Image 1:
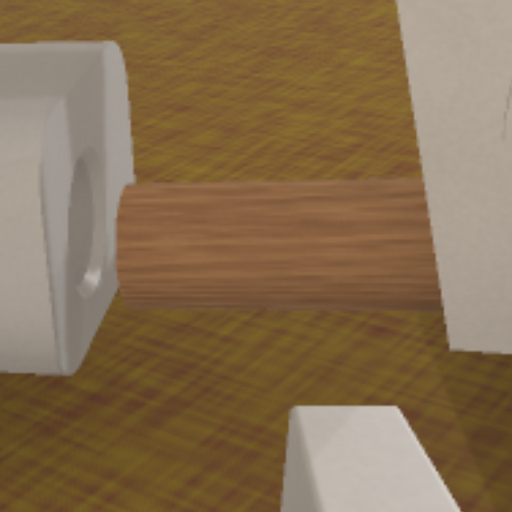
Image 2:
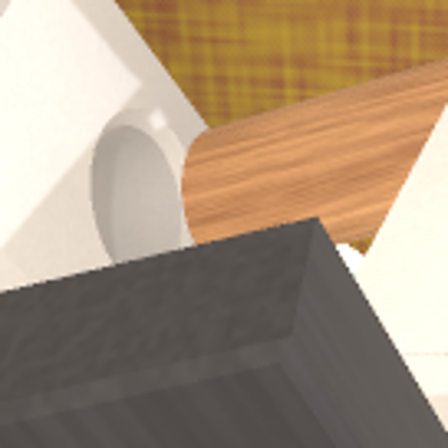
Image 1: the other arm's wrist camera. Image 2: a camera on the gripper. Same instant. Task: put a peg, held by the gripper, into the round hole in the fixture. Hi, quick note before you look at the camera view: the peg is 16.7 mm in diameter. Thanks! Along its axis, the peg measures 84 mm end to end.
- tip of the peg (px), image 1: (130, 245)
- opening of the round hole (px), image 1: (88, 221)
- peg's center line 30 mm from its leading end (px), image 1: (359, 244)
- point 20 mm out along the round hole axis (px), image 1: (232, 224)
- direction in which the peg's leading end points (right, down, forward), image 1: [-0.96, 0.01, 0.26]
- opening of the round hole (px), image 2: (148, 198)
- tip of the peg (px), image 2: (223, 200)
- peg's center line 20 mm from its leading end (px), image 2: (376, 156)
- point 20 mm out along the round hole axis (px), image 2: (302, 150)
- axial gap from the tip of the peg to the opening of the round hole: 6.8 mm
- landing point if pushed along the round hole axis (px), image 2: (172, 215)
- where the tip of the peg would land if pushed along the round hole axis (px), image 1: (81, 244)
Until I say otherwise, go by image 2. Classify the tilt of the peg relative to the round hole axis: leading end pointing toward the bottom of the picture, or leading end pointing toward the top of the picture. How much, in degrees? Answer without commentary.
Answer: up, 1 degree
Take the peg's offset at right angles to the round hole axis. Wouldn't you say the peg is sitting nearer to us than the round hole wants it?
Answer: No
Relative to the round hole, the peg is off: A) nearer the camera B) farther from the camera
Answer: B
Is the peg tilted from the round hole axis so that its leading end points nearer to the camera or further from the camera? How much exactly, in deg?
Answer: further, 1 degree
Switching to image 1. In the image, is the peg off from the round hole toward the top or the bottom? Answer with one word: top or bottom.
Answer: bottom
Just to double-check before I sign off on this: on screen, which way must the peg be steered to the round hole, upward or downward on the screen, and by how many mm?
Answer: Upward, 3.2 mm
